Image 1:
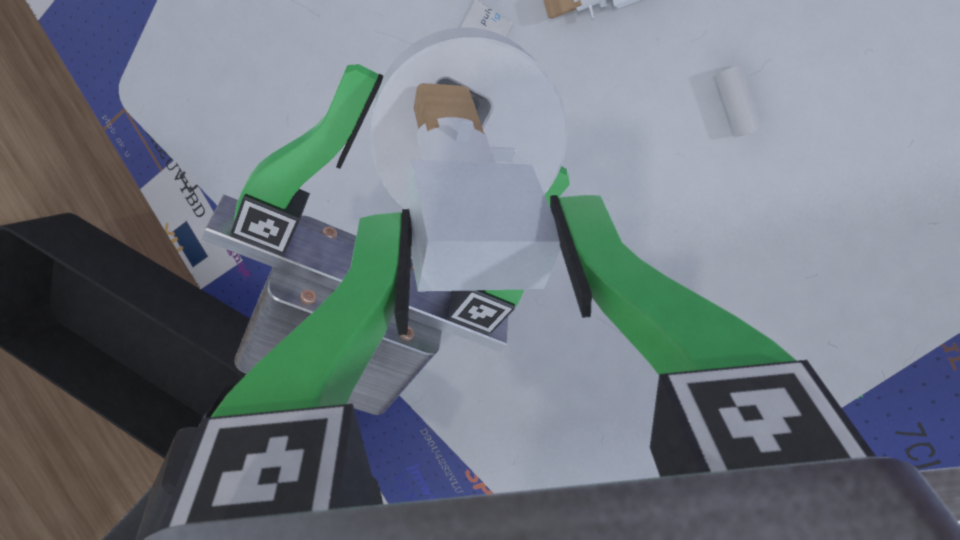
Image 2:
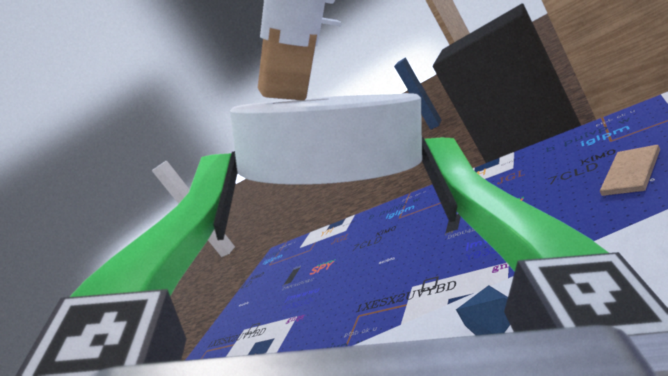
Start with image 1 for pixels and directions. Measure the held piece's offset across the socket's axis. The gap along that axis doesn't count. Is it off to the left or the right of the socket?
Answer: left
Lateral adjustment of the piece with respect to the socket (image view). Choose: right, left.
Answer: Right
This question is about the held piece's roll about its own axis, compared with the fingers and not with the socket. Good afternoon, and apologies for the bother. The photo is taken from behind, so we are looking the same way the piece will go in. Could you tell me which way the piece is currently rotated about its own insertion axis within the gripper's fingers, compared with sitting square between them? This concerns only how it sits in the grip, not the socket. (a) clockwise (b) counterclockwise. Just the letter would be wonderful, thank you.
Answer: a
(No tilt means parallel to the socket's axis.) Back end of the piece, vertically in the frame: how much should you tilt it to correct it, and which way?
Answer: 19.0°, up
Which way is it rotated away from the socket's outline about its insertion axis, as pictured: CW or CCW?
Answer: CCW
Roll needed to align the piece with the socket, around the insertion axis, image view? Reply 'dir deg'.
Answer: cw 19.2
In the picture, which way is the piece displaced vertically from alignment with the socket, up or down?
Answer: Up
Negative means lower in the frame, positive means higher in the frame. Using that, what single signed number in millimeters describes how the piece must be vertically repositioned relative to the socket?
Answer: -2.7 mm
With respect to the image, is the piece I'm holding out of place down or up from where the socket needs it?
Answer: up
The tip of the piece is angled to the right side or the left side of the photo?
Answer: It is angled to the left side.
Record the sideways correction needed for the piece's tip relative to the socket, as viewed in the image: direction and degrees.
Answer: Right, 6.0°
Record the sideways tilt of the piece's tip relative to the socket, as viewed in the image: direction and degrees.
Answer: Left, 6.0°
